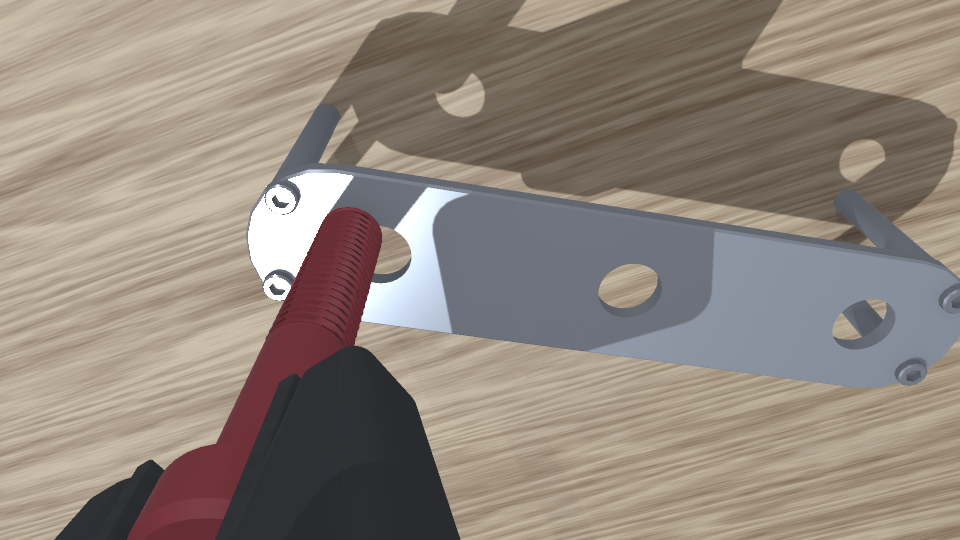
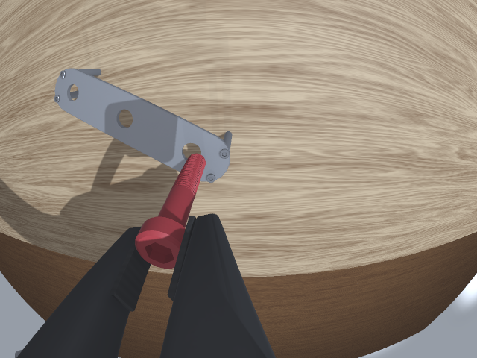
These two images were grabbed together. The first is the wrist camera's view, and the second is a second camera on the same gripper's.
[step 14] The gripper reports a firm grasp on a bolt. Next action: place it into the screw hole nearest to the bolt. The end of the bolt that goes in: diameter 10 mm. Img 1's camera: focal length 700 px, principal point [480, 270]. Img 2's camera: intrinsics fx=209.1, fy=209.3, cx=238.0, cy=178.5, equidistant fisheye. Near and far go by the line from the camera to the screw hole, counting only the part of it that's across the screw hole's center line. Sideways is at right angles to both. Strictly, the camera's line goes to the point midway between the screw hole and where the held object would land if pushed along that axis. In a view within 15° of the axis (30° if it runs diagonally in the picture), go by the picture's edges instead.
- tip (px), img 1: [351, 235]
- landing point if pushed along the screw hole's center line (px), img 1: [351, 234]
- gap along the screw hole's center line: 0.03 cm
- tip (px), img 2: [196, 161]

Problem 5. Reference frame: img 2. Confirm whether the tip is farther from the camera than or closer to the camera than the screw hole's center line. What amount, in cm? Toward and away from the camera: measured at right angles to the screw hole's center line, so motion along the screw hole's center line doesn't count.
farther, 0.28 cm

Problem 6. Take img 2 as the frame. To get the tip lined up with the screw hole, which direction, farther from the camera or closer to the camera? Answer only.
closer
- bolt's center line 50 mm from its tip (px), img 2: [169, 226]
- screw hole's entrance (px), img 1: [378, 255]
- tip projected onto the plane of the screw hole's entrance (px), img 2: [196, 161]
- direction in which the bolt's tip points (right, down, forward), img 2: [0.00, -0.48, 0.88]

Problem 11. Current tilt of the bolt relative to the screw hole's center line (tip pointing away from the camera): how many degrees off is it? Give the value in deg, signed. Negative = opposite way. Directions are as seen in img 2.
-2

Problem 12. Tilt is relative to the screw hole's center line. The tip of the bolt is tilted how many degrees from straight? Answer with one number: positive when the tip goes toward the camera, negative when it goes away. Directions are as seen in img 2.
+2°

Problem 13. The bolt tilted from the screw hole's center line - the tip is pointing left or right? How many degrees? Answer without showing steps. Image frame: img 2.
left, 1 deg
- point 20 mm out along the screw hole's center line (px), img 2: [181, 168]
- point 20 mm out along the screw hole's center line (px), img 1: [362, 328]
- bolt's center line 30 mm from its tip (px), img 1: [310, 345]
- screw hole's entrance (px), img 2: [191, 152]
